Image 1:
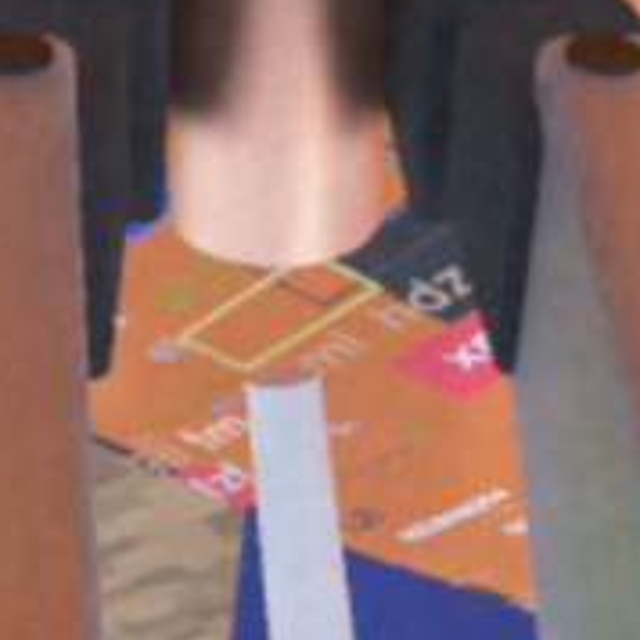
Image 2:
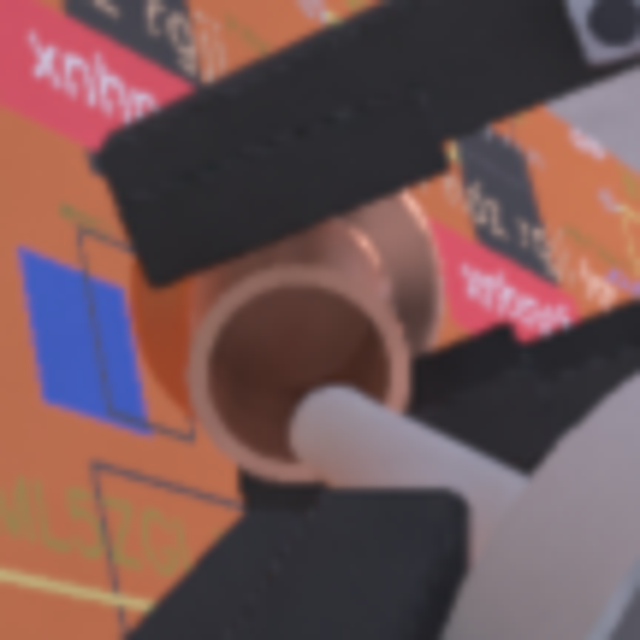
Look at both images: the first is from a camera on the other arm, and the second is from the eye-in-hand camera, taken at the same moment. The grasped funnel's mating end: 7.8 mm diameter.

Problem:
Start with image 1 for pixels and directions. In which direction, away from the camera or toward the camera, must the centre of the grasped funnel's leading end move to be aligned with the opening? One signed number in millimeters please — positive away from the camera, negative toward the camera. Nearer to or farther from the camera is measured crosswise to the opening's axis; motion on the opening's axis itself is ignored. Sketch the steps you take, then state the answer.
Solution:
Image 1: leading end at (282, 376), opening at (274, 212)
Image 2: leading end at (332, 431), opening at (299, 374)
Let g be the gap along the axis, d the offset away from image 1's camera, and s the offset to the right in image 1
s ≈ 1.1 mm
In image 1 it looks 14.4 mm out along the axis: 0.87 g - 0.49 d = 14.4
In image 2 it looks 1.7 mm across the axis (right is positive): -0.95 d + 0.3 s = 1.7
Solving: g = 15.7 mm, d = -1.4 mm
Answer: 1.4
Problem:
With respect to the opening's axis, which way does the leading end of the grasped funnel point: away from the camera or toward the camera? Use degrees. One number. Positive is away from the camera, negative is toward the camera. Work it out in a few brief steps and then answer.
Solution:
Leading end at (282, 376)
20 mm back along its center line: (304, 577)
If it were straight, that would be at (276, 542)
The difference has a component of 42.2 px toward the camera
At about 7.25 px/mm, that's 42.2 / 7.25 = 5.8 mm
Its tail end leans asin(5.8 / 20) = 17° that way, so its leading end points away from the camera
Answer: 17
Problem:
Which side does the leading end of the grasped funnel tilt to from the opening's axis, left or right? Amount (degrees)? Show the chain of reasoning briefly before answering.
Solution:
Leading end at (282, 376)
20 mm back along its center line: (304, 577)
If it were straight, that would be at (276, 542)
The difference has a component of 28.9 px right
At about 10.94 px/mm, that's 28.9 / 10.94 = 2.6 mm
Its tail end leans asin(2.6 / 20) = 7° that way, so its leading end points left
Answer: left, 7 degrees
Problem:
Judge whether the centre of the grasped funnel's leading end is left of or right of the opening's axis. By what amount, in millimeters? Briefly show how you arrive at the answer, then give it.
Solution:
Leading end at (282, 376), opening at (274, 212)
Gap along the axis ≈ 15.7 mm
Pushed straight in, it lands at (287, 221)
Its miss has a component of 13.3 px right
Scale that way ≈ 12.31 px/mm
Offset = 13.3 / 12.31 = 1.1 mm
Answer: right, 1.1 mm
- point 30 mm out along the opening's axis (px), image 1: (266, 487)
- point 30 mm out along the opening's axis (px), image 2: (316, 483)
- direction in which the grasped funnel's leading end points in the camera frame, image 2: [-0.54, -0.23, 0.81]
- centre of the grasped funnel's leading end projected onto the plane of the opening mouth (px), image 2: (322, 379)
